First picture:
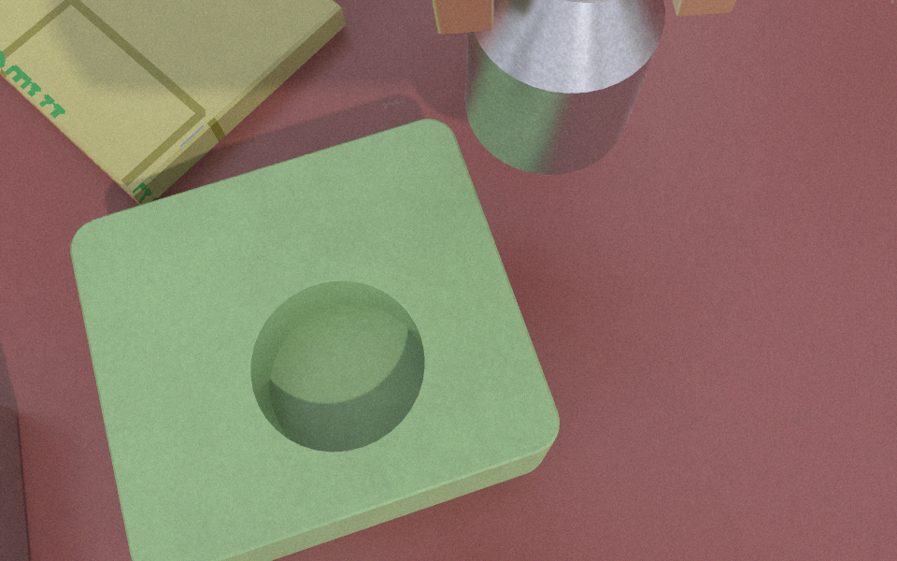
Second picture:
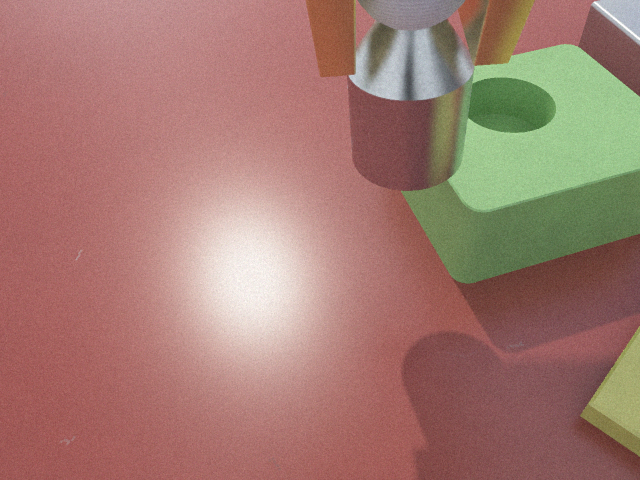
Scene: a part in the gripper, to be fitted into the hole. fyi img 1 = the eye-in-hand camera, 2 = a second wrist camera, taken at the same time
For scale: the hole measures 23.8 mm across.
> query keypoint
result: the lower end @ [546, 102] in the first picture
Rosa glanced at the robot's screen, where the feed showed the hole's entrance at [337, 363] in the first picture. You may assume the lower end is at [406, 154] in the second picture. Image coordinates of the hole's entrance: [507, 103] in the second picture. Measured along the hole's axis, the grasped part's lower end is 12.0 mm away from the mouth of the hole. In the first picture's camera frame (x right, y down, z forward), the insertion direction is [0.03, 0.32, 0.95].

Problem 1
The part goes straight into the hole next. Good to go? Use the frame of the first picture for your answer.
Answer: Not yet. Move the part 3.14 cm to the left and 3.01 cm nearer to the camera. Then guide it straight in.
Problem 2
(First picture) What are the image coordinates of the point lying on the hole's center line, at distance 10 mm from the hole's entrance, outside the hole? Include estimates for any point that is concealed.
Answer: [325, 345]
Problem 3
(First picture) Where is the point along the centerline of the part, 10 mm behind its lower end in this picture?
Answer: [555, 60]
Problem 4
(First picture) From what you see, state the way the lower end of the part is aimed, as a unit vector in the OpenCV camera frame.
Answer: [0.00, 0.32, 0.95]
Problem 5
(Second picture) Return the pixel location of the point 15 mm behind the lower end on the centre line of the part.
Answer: [408, 90]
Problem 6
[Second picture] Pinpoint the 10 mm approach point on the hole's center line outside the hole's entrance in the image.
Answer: [514, 68]
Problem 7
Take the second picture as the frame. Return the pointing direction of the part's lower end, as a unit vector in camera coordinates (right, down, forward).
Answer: [0.08, 0.66, 0.75]
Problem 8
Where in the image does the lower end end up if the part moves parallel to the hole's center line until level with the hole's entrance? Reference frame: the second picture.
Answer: [403, 197]
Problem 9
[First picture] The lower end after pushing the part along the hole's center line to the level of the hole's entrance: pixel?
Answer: [540, 144]
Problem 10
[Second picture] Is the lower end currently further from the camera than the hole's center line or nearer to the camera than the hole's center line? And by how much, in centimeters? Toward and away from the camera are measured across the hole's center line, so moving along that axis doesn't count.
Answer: 3.87 cm nearer
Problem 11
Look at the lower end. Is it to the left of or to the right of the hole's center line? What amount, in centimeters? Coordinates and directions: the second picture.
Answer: 1.99 cm left
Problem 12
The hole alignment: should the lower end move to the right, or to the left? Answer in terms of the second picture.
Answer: right
